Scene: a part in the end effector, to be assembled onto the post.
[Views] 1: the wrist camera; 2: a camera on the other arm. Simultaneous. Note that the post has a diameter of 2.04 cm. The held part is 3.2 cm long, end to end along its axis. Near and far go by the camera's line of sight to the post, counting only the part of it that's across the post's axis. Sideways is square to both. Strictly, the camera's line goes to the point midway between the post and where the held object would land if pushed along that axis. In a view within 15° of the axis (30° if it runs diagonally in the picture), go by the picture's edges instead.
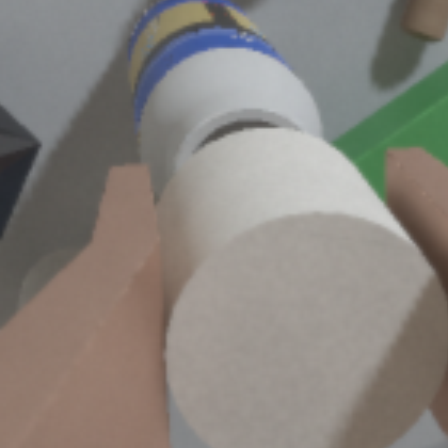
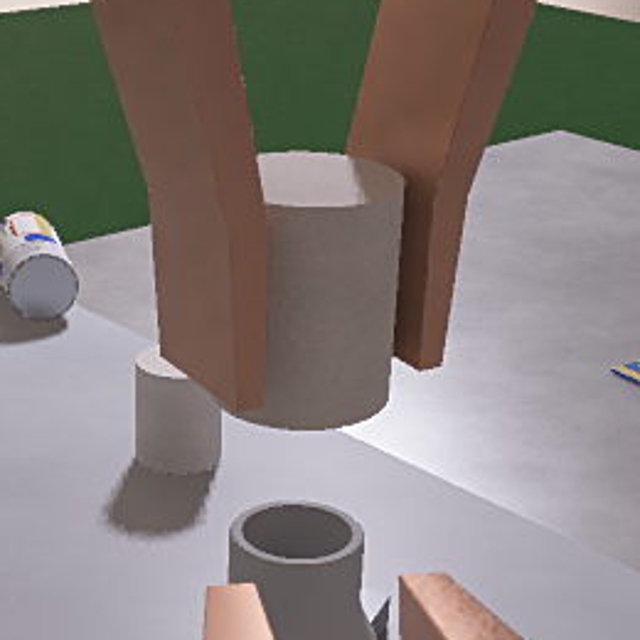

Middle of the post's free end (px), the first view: [248, 181]
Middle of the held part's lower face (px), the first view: [265, 237]
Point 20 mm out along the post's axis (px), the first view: [268, 228]
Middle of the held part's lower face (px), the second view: [299, 392]
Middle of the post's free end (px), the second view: [297, 531]
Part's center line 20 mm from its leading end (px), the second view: [304, 260]
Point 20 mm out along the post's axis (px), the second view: [302, 410]
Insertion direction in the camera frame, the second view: [-0.02, 0.90, 0.44]
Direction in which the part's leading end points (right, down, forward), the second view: [-0.02, 0.90, 0.44]
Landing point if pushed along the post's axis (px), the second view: [292, 532]
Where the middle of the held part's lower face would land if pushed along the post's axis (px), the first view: [242, 182]
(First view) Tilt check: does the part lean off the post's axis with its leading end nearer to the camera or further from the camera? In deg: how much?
0 deg
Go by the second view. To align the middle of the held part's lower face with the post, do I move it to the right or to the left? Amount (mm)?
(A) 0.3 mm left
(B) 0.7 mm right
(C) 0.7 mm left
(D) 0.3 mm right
B
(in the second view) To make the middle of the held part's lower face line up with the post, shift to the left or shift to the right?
Right
